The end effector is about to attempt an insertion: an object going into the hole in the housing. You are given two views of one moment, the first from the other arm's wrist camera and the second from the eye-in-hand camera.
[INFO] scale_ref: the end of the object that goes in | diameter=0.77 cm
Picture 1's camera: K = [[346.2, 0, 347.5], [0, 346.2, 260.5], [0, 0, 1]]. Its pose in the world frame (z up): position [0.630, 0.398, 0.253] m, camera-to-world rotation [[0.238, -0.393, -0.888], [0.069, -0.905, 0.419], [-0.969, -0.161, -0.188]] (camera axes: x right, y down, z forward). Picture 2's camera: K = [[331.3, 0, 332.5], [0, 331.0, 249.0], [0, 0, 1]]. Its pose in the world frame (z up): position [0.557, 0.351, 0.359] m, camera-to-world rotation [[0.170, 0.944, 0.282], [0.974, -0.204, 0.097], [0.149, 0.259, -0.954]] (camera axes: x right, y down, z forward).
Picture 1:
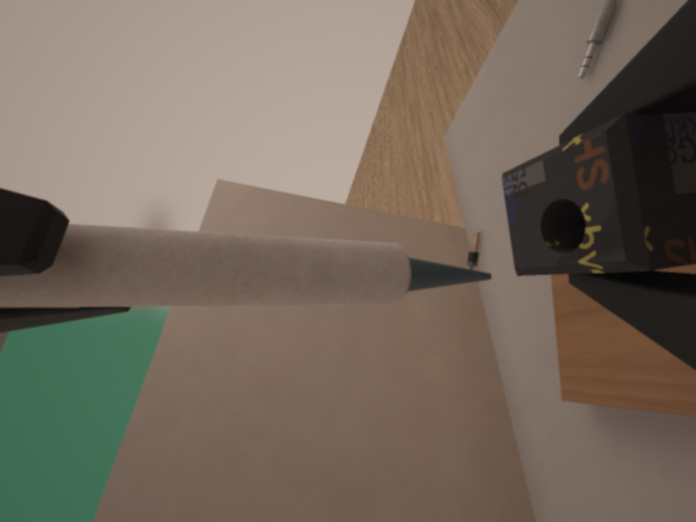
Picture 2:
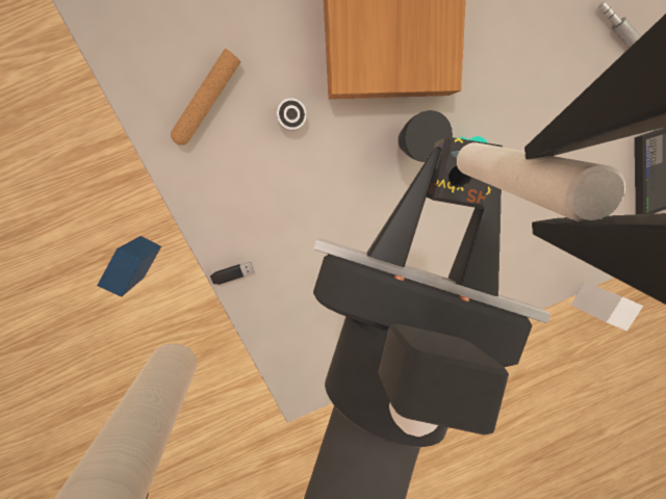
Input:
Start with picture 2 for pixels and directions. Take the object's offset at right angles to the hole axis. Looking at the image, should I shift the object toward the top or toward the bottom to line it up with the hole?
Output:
Shift it toward the bottom of the image.
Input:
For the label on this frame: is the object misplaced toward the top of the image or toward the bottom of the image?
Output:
Top
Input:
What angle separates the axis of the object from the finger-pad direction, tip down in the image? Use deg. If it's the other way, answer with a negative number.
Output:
-16
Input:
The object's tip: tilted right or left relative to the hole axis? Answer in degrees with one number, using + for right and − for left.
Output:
-6
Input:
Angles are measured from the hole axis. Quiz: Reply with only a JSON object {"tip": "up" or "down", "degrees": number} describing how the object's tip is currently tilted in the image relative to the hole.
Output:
{"tip": "up", "degrees": 8}
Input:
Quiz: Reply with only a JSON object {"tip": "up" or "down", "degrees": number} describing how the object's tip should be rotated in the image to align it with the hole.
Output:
{"tip": "down", "degrees": 8}
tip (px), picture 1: [489, 276]
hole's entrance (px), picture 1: [561, 226]
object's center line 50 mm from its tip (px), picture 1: [261, 270]
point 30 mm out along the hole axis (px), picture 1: [428, 240]
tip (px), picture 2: [452, 153]
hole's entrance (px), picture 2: [460, 176]
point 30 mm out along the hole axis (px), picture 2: [477, 177]
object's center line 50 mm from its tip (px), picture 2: [502, 168]
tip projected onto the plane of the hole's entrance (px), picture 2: [447, 154]
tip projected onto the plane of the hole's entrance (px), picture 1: [534, 270]
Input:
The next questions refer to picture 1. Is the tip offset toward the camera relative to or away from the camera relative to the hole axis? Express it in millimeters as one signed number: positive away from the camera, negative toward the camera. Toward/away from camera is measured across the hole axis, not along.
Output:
9.3
